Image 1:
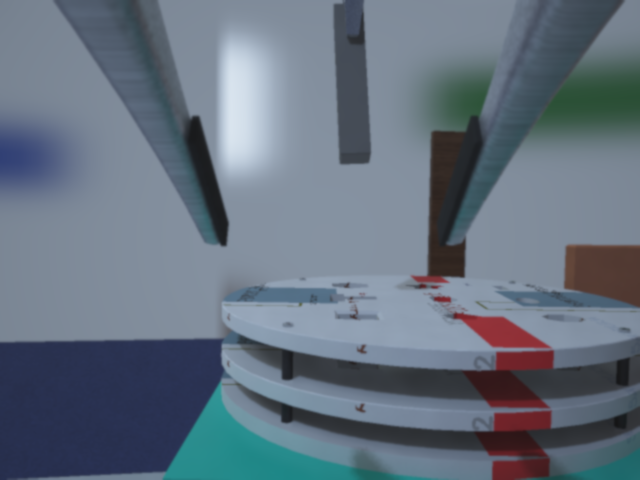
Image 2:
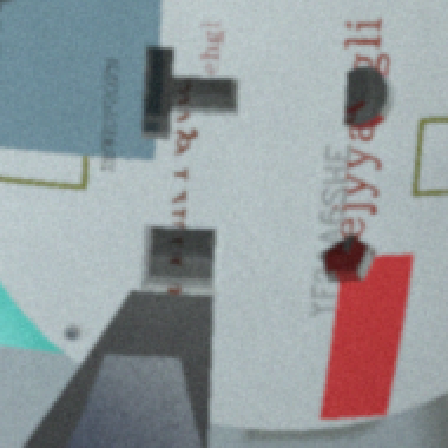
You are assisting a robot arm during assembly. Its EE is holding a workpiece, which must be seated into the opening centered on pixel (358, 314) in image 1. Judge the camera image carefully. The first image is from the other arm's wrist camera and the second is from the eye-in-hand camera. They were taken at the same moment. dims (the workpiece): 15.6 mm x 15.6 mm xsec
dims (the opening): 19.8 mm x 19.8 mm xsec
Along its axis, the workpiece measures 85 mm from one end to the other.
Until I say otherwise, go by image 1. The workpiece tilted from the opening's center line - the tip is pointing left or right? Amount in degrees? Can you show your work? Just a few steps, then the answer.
Tip at (355, 159)
50 mm back along its center line: (350, 69)
If it were straight, that would be at (356, 60)
The difference has a component of 6.2 px left
At about 1.94 px/mm, that's 6.2 / 1.94 = 3.2 mm
Its rear end leans asin(3.2 / 50) = 4° that way, so its tip points right
So: right, 4 degrees
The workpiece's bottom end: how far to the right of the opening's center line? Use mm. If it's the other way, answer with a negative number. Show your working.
Tip at (355, 159), opening at (358, 314)
Gap along the axis ≈ 76.5 mm
Pushed straight in, it lands at (352, 308)
Its miss has a component of 6.4 px left
Scale that way ≈ 1.99 px/mm
Offset = 6.4 / 1.99 = 3.2 mm
So: -3.2
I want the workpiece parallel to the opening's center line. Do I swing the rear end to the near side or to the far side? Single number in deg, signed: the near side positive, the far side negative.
15
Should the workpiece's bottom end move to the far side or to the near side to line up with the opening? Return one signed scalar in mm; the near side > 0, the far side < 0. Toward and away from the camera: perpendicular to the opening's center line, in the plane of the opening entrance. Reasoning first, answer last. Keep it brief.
Image 1: tip at (355, 159), opening at (358, 314)
Image 2: tip at (170, 330), opening at (182, 259)
Let g be the gap along the axis, d the offset away from image 1's camera, and s the offset to the right in image 1
s ≈ -3.2 mm
In image 1 it looks 78.6 mm out along the axis: 0.98 g + 0.19 d = 78.6
In image 2 it looks 14.3 mm out along the axis: 0.41 g - 0.91 d + 0.07 s = 14.3
Solving: g = 76.6 mm, d = 18.6 mm
So: 18.6
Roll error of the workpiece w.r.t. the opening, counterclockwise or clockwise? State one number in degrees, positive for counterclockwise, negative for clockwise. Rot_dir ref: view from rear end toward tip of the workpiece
0
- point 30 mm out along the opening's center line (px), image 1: (359, 253)
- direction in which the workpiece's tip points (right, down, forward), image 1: [0.04, 0.98, -0.21]
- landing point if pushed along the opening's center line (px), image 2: (177, 203)
